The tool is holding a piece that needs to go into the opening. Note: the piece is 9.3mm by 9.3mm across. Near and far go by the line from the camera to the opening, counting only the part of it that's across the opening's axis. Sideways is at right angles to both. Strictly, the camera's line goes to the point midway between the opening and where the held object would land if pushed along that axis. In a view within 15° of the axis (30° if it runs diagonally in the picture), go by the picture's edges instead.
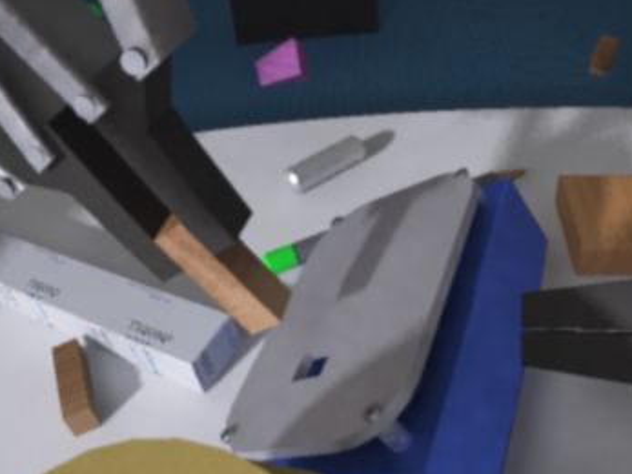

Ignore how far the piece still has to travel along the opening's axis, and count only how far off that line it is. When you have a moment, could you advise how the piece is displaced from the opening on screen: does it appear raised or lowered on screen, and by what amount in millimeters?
Raised, 1 mm
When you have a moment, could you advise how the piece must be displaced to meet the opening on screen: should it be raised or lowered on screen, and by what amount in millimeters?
Lowered, 1 mm
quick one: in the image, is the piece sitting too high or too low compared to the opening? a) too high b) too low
a
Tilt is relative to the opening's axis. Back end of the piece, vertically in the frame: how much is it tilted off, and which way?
2°, down
